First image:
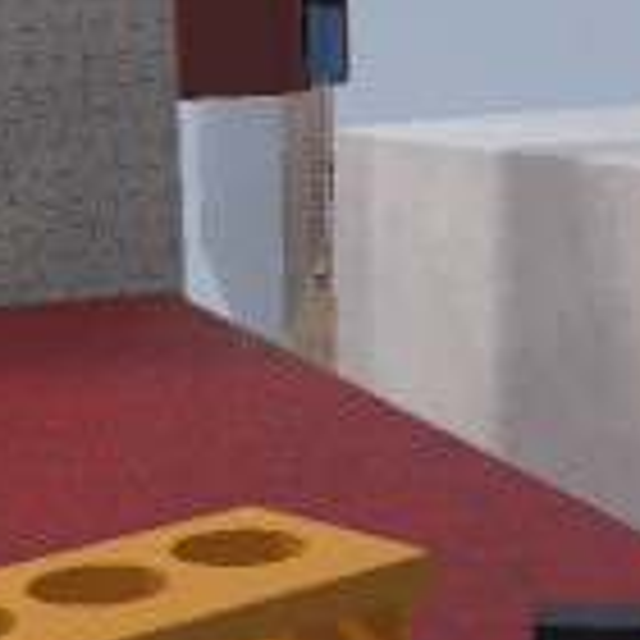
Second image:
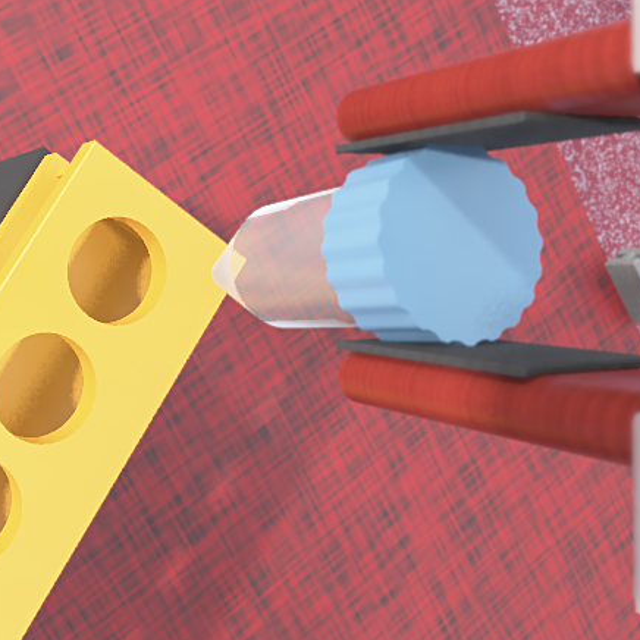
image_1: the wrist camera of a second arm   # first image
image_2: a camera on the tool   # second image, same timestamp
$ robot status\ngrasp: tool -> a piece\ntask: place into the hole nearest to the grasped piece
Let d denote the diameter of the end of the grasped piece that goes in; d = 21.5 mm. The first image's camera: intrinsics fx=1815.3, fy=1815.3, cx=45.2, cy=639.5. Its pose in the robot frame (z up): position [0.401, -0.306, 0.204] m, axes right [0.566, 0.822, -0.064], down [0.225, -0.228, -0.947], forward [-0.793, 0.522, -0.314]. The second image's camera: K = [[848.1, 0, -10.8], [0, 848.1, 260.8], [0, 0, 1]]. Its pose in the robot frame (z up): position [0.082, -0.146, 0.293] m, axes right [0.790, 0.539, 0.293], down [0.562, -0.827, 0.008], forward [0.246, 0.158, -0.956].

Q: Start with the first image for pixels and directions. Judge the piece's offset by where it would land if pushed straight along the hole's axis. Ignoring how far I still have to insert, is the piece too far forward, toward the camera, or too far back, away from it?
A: It's too far forward.
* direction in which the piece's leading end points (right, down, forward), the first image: [0.03, 0.97, 0.23]
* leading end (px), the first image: (263, 353)
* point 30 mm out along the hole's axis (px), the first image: (233, 383)
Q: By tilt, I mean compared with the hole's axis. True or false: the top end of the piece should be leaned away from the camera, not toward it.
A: False
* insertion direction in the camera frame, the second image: [-0.29, -0.01, 0.96]
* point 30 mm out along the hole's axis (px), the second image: (184, 273)
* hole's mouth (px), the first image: (238, 547)
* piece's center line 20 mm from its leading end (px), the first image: (263, 236)
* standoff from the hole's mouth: 35.2 mm
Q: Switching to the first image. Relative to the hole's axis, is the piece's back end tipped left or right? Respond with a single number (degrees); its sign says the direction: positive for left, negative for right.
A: -1
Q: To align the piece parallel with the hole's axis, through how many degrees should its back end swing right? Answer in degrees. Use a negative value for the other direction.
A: -1
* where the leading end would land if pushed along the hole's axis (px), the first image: (268, 548)
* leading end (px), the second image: (223, 273)
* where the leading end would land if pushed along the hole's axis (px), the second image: (139, 270)
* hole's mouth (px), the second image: (117, 271)
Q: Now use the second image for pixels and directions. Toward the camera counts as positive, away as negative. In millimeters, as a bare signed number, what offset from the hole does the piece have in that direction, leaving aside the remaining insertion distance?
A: -5.6
